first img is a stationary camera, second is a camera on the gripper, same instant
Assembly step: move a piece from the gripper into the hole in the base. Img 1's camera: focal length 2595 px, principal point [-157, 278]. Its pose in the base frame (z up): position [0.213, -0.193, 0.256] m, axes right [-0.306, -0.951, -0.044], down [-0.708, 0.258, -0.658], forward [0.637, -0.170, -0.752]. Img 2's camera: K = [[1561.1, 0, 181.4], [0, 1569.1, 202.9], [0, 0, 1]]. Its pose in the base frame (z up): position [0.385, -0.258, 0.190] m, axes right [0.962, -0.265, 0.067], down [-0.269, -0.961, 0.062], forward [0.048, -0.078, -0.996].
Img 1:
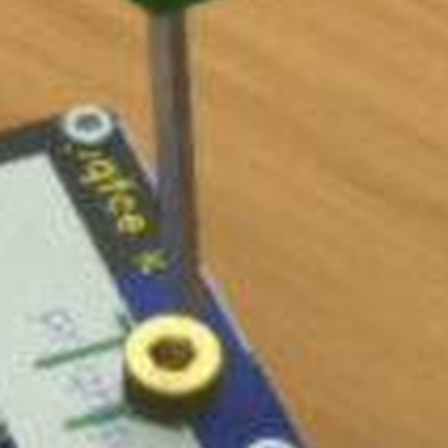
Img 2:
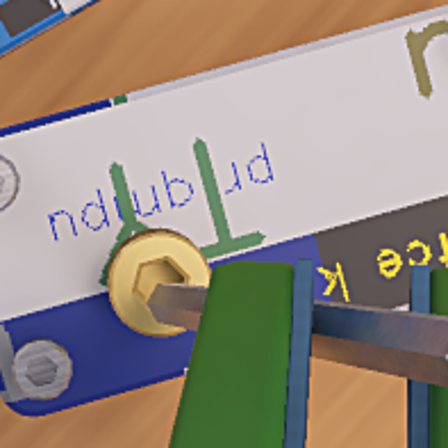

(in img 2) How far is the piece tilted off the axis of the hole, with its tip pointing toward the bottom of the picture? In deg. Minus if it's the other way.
4
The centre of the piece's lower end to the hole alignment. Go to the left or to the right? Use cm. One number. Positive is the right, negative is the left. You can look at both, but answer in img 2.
-0.03
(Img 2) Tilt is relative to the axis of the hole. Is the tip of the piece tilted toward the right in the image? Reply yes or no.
no
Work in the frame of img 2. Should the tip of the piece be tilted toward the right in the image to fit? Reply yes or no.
yes
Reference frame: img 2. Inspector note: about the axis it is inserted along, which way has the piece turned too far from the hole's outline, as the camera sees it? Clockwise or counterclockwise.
clockwise
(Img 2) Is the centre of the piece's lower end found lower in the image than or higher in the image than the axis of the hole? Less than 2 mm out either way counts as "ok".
ok
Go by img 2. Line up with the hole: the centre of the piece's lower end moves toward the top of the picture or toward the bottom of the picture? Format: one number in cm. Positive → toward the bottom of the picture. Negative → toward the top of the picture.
-0.10
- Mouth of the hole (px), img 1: [172, 352]
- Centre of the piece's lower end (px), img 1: [184, 309]
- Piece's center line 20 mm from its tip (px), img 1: [175, 166]
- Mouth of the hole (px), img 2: [160, 285]
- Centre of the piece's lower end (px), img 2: [167, 302]
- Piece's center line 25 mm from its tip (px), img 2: [241, 315]
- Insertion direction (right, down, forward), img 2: [-0.07, -0.06, 1.00]
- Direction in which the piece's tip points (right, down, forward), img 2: [-0.27, 0.02, 0.96]
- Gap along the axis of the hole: 0.73 cm
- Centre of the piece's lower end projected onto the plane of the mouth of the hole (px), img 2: [163, 294]
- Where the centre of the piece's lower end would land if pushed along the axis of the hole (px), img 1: [180, 349]
